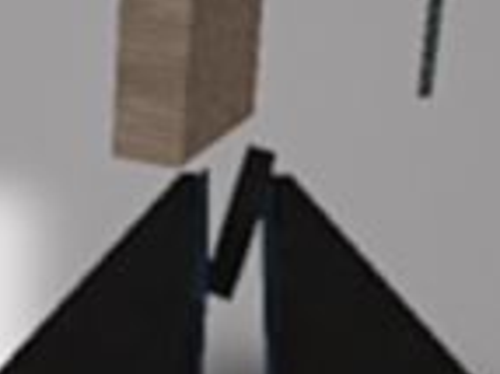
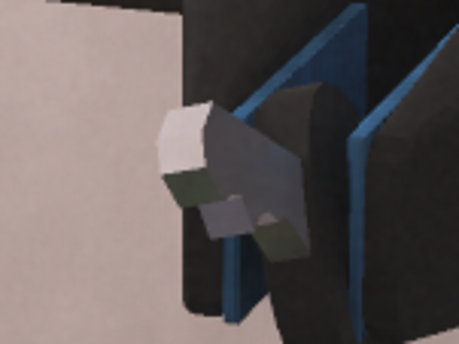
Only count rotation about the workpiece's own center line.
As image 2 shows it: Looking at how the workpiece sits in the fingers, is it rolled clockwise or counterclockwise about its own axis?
Counterclockwise

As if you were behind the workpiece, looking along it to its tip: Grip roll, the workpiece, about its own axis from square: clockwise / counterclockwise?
Clockwise

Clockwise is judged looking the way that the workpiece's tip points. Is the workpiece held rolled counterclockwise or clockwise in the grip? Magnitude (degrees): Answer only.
17.0 deg clockwise
